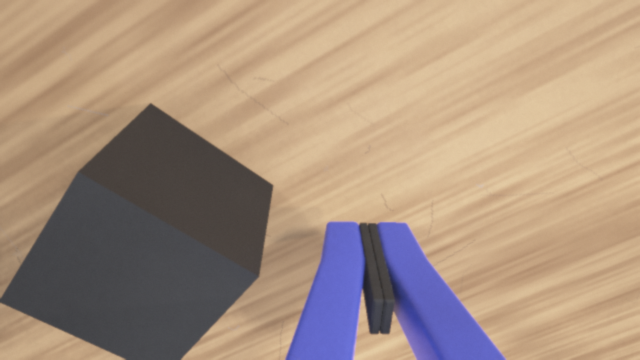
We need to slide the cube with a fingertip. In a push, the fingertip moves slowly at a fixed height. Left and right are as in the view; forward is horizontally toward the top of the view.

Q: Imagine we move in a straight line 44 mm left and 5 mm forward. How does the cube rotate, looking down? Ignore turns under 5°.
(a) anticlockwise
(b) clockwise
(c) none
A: a

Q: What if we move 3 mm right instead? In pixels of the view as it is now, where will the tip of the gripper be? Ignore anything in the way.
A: [375, 237]
